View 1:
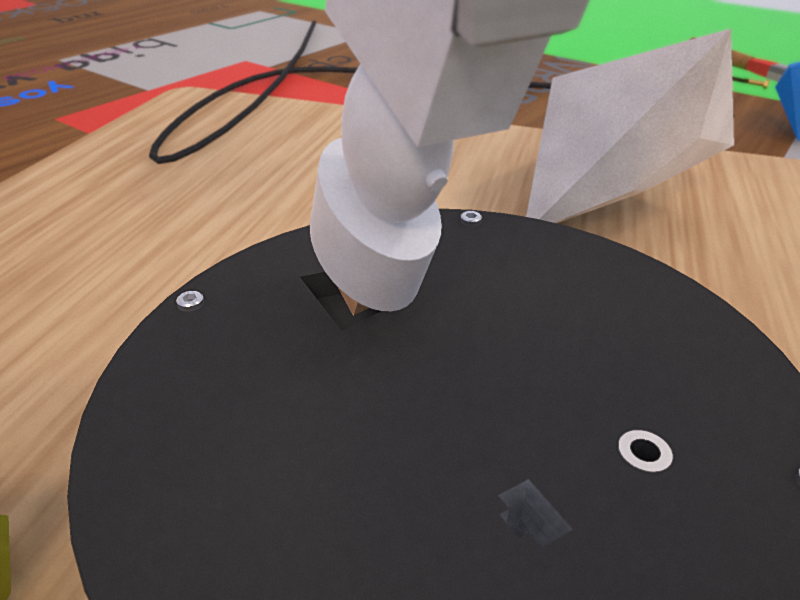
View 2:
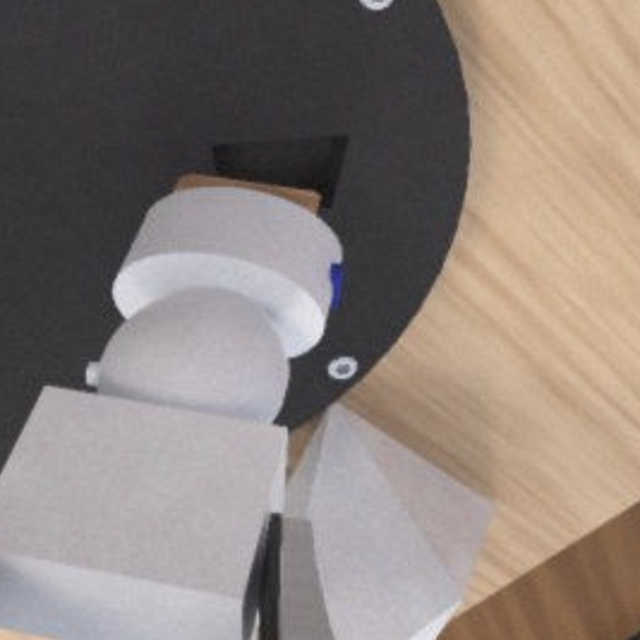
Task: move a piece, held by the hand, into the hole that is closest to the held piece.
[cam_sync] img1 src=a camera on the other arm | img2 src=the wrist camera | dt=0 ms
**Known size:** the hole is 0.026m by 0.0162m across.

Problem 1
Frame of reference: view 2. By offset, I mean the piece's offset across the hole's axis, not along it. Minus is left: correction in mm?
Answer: 6.9 mm
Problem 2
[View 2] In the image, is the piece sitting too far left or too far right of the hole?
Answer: Left
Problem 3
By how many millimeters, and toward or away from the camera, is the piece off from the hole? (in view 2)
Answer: 2.0 mm toward the camera.
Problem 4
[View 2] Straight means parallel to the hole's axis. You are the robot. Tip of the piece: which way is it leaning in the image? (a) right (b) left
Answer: a
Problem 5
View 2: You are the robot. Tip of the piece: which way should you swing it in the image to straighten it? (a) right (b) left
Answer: b
